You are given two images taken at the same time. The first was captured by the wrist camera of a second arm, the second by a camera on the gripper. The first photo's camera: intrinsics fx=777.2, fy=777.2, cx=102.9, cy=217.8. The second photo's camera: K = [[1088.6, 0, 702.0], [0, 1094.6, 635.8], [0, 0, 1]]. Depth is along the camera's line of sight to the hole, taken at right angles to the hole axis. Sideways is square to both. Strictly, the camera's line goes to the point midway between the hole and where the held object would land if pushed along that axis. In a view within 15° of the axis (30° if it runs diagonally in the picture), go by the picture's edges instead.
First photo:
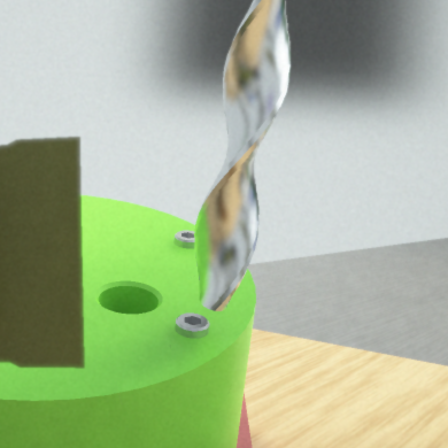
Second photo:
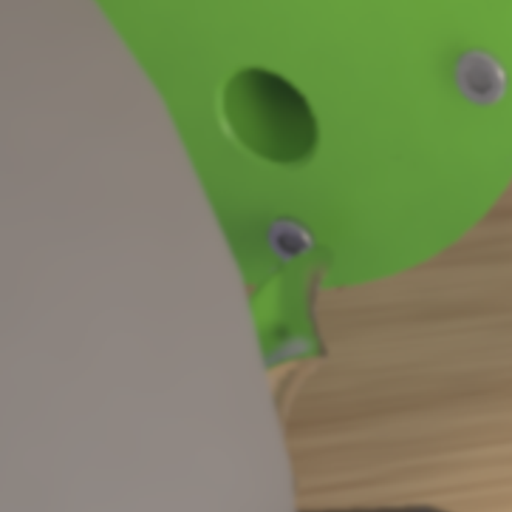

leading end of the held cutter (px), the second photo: (302, 272)
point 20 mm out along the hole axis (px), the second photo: (199, 198)
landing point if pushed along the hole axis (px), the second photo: (316, 252)
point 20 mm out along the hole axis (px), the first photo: (134, 196)
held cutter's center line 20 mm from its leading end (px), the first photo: (234, 187)
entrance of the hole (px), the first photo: (128, 296)
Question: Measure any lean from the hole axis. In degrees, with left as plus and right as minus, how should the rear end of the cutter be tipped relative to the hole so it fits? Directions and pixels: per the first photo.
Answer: +5°
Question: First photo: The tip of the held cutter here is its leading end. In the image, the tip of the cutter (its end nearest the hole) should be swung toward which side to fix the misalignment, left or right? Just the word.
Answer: right
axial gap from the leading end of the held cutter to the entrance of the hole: 5.3 mm
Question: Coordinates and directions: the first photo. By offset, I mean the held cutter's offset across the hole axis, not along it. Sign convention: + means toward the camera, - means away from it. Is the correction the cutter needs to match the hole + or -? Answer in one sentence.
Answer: The correction is -.
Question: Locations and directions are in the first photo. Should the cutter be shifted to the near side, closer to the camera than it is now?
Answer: No
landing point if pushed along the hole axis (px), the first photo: (209, 328)
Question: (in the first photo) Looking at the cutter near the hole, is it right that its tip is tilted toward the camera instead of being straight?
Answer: Yes
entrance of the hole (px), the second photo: (267, 119)
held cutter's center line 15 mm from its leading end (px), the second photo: (286, 332)
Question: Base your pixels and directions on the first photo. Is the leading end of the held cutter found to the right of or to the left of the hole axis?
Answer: right
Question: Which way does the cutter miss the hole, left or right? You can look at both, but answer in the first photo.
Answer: right
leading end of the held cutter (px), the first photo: (212, 301)
